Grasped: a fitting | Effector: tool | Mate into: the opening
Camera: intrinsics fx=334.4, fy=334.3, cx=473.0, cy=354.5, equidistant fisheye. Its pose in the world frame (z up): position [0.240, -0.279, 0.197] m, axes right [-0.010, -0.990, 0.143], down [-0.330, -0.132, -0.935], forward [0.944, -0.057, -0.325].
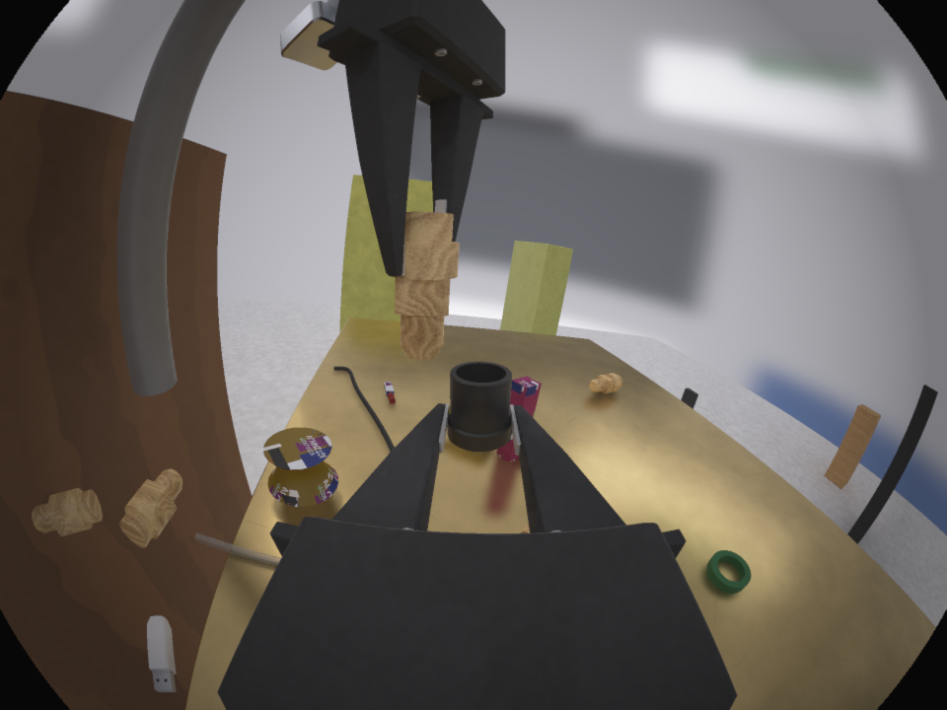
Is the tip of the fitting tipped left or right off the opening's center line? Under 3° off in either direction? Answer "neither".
neither

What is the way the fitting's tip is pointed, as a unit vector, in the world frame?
[0.02, -0.08, -1.00]

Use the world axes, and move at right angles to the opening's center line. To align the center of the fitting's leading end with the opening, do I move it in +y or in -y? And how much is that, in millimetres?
-y, 28.8 mm

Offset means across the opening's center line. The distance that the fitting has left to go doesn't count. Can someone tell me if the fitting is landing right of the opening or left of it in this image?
It's landing left of it.

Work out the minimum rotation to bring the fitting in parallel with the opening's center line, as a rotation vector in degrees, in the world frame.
[-2, 1, 0]

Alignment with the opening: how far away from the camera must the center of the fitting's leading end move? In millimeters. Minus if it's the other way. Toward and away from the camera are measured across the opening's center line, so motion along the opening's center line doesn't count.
-16.4

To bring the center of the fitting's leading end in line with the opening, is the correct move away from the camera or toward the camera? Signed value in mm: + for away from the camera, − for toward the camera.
-16.4

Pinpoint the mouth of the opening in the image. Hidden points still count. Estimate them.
(481, 372)

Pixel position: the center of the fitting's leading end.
(421, 354)

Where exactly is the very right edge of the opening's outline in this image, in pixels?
(506, 372)

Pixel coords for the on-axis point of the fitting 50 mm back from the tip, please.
(424, 252)

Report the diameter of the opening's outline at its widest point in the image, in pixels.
50 px

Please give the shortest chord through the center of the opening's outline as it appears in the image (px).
20 px

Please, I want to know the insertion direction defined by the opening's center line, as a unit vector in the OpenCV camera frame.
[-0.02, 0.94, 0.34]

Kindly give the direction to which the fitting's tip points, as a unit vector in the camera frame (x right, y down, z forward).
[-0.06, 0.93, 0.35]

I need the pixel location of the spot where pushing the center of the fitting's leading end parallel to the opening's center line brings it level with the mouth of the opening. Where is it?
(421, 359)

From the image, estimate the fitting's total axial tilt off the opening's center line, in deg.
2.5°
